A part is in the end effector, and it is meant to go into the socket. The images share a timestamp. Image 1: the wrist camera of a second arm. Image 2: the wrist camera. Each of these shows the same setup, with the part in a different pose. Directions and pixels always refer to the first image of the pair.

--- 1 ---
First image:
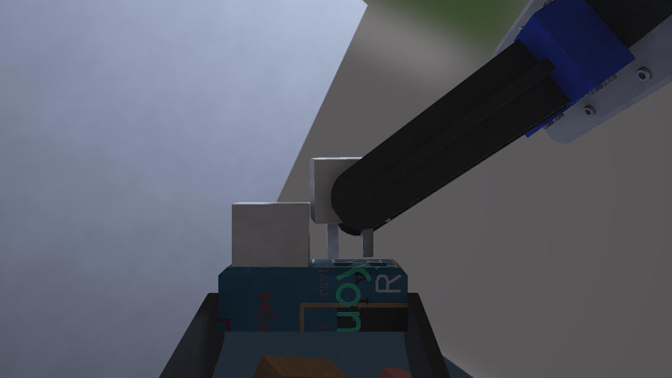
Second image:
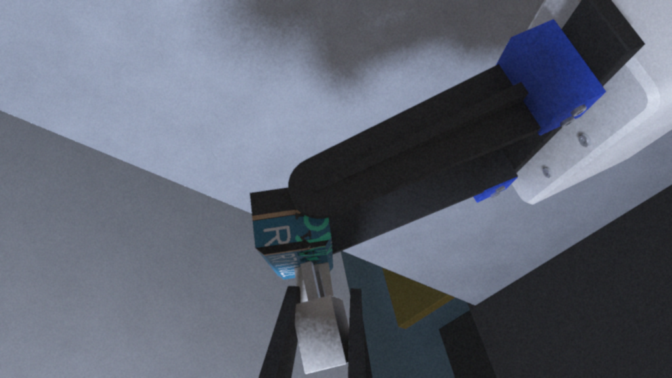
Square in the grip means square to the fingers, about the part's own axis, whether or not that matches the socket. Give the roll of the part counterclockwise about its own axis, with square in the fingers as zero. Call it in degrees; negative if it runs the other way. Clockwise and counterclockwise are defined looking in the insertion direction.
9
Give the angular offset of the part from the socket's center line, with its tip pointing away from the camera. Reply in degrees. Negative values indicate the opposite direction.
5
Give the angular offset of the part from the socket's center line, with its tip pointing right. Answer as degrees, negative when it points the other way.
0
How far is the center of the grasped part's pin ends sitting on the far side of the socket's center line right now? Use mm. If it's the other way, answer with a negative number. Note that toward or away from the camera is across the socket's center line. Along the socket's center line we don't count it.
-0.2
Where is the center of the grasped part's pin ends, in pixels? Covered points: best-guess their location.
(349, 256)
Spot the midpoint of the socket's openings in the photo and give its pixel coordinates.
(361, 264)

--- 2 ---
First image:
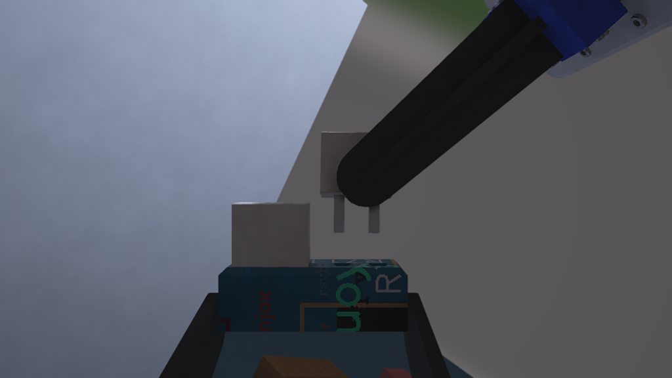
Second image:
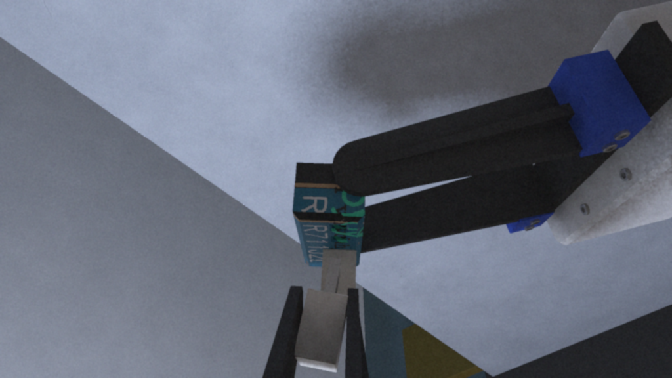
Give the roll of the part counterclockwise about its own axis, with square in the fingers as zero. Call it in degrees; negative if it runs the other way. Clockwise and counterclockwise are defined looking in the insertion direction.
0
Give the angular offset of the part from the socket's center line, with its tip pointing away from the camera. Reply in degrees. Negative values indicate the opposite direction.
-8
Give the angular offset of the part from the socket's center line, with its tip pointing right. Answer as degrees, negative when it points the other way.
0
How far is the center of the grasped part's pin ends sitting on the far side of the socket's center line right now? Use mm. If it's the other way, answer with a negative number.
0.7
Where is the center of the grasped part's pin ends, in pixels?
(356, 232)
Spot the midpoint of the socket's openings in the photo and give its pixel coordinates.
(361, 264)

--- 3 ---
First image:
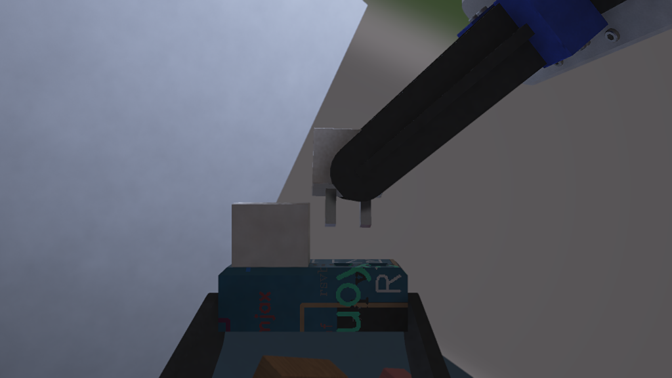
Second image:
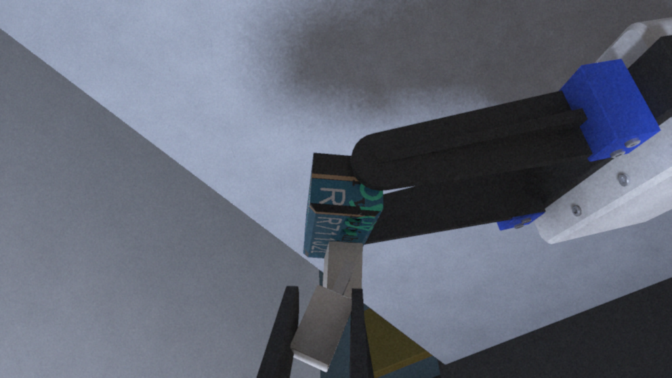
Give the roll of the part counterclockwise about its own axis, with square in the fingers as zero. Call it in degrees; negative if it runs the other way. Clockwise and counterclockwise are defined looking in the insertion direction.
-4
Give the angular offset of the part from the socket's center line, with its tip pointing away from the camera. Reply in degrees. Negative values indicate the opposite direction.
-21
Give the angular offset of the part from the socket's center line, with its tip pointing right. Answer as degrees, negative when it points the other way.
0
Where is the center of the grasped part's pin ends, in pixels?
(347, 225)
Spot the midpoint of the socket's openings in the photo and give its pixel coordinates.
(361, 264)

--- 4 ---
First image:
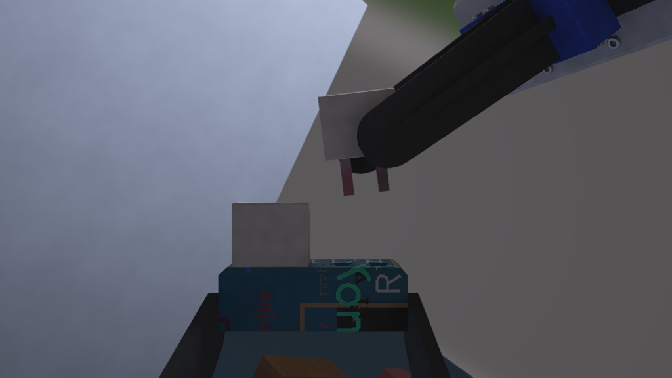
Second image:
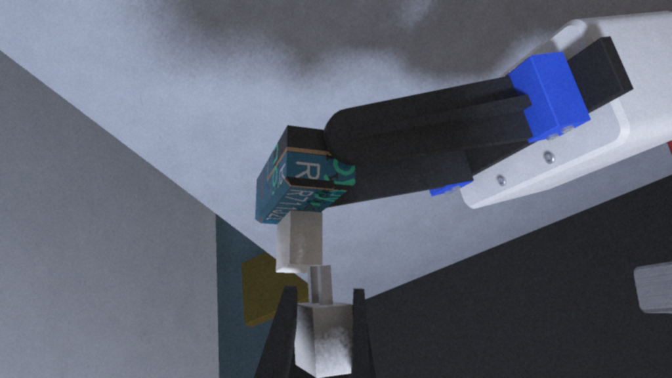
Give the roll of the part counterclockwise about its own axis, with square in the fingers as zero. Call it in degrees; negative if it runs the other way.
-20
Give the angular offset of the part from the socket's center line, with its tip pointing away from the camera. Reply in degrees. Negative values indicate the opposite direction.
6
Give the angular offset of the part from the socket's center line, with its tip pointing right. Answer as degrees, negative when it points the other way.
6
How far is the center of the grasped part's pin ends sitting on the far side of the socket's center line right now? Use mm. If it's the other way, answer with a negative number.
1.0
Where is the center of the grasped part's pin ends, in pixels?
(366, 192)
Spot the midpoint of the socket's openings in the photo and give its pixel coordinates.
(361, 264)

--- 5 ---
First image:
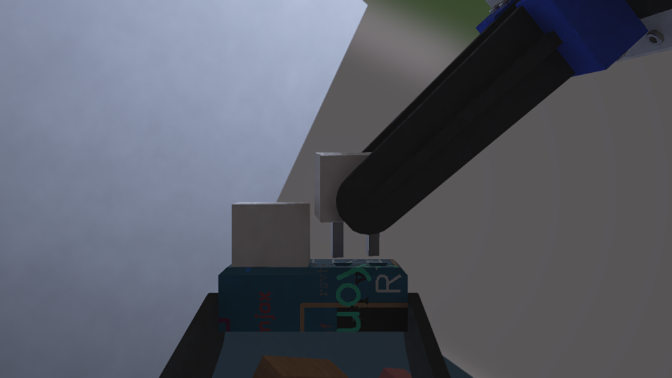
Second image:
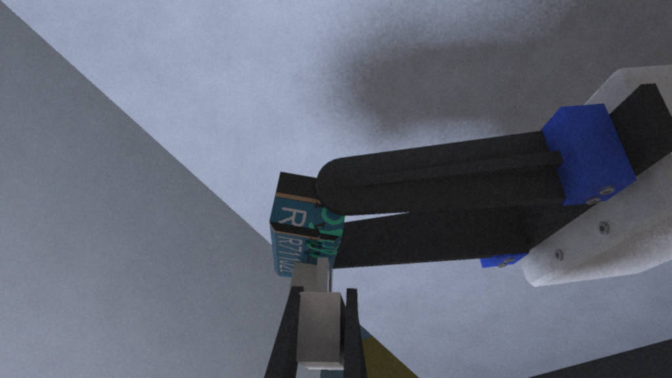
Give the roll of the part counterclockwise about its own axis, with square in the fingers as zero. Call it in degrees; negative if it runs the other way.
5
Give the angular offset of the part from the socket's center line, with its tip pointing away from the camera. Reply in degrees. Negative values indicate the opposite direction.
8
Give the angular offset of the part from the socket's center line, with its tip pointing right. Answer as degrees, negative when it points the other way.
-1
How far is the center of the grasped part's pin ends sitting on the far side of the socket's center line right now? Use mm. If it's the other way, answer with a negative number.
-5.0
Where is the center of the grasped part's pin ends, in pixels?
(354, 255)
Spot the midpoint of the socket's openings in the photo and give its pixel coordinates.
(361, 264)

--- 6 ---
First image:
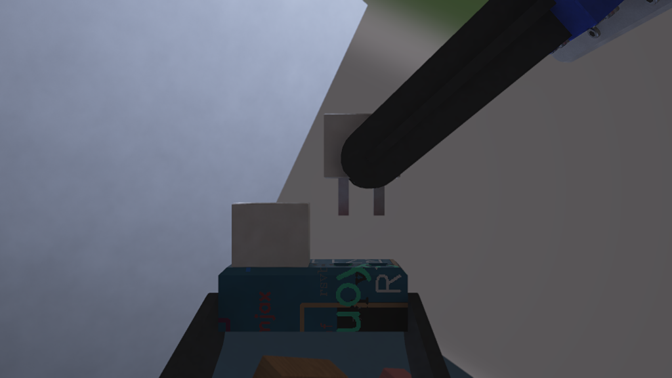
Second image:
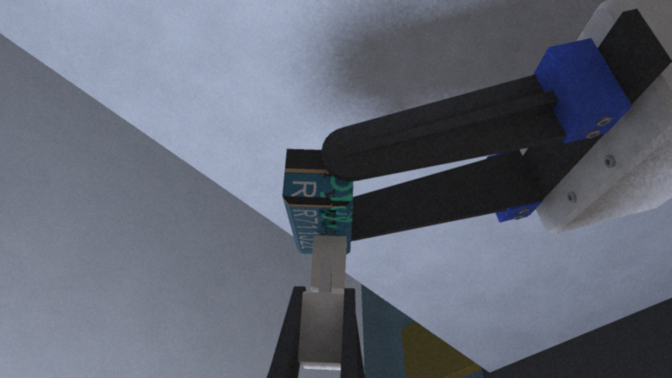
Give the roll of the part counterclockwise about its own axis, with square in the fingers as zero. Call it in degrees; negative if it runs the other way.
0
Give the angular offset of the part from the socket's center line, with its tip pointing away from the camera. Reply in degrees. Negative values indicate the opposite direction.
0
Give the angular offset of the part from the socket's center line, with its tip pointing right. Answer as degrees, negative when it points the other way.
0
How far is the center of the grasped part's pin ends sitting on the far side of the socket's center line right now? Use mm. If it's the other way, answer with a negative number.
0.0
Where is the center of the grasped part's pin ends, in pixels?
(361, 215)
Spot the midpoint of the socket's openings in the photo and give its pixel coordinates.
(361, 264)
